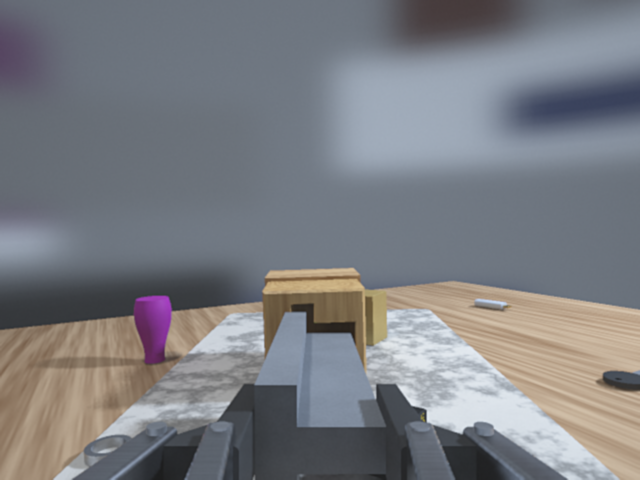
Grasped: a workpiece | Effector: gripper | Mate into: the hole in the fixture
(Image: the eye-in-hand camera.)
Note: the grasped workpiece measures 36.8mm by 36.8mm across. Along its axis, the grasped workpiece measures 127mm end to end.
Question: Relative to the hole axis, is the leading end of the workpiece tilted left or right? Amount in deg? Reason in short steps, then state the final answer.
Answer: Leading end at (317, 345)
50 mm back along its center line: (318, 370)
If it were straight, that would be at (320, 375)
The difference has a component of 2.1 px left
At about 2.22 px/mm, that's 2.1 / 2.22 = 0.9 mm
Its back end leans asin(0.9 / 50) = 1° that way, so its leading end points right
Answer: right, 1°
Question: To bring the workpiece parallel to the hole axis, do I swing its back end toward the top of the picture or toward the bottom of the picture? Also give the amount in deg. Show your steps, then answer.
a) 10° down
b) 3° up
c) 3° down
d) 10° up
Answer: Leading end at (317, 345)
50 mm back along its center line: (318, 370)
If it were straight, that would be at (320, 375)
The difference has a component of 4.9 px toward the top of the picture
At about 2.19 px/mm, that's 4.9 / 2.19 = 2.2 mm
Its back end leans asin(2.2 / 50) = 3° that way, so its leading end points toward the bottom of the picture
Answer: c
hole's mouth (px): (323, 335)
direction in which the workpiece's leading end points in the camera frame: [-0.01, 0.00, 1.00]
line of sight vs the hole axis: 15°
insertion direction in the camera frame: [-0.03, -0.04, 1.00]
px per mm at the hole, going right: 1.6
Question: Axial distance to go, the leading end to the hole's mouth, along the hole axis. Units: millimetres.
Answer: Unclear when looking along the axis: probably 5 to 34 mm. A look from the side would help.
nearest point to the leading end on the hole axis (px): (325, 344)
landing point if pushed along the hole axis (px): (317, 336)
